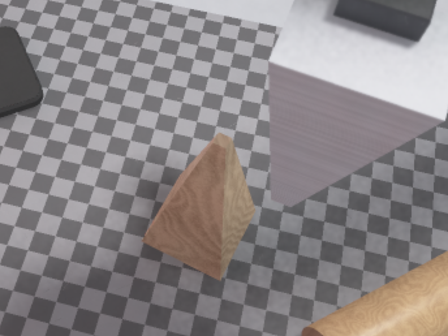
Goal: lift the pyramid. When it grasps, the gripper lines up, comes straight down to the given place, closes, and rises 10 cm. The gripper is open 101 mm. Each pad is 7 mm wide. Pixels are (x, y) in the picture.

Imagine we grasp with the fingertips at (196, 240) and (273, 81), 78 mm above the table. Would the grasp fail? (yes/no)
no
